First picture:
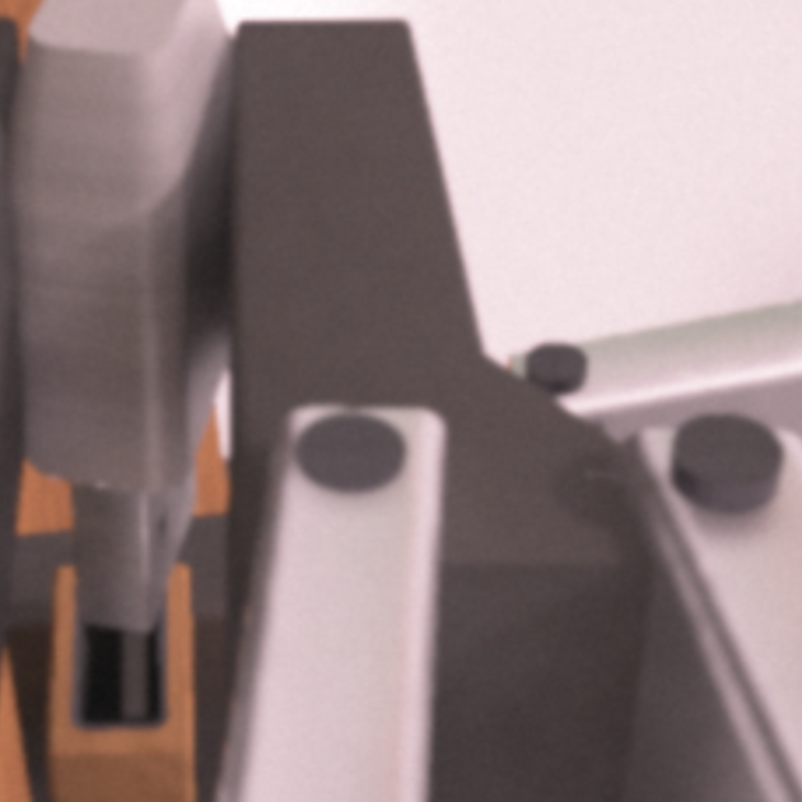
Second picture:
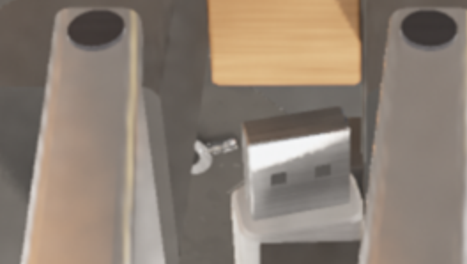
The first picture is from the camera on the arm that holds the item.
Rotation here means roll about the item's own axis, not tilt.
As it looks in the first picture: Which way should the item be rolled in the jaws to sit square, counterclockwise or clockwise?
Counterclockwise
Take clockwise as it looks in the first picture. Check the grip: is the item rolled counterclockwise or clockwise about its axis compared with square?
Clockwise
